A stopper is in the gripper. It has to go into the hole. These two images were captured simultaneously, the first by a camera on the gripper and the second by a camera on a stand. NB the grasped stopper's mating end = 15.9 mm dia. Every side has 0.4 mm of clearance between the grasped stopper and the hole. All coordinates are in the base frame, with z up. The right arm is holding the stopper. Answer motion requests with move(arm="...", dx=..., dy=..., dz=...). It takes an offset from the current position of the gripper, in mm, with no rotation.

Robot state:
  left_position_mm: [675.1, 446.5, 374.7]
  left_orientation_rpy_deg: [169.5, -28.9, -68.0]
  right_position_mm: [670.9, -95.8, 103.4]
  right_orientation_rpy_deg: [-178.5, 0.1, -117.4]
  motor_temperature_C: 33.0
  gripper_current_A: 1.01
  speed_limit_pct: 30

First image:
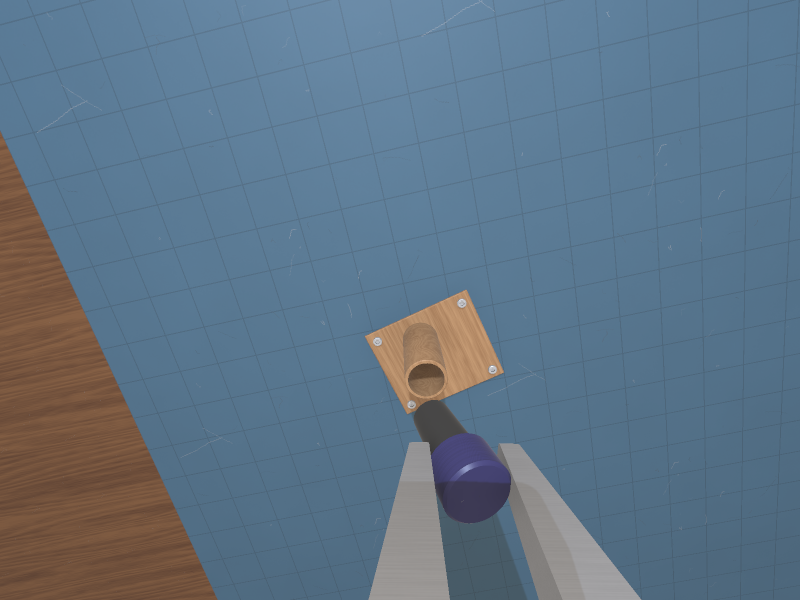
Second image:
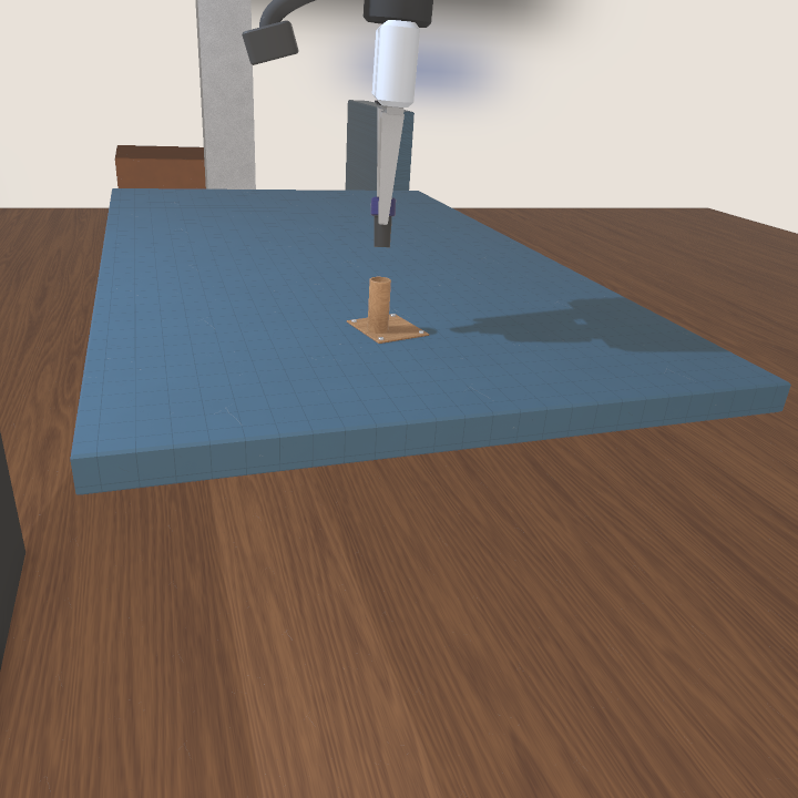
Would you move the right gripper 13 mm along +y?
move(arm="right", dx=0.0, dy=13.0, dz=0.0)
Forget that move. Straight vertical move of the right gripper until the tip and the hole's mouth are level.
move(arm="right", dx=0.0, dy=0.0, dz=-30.2)
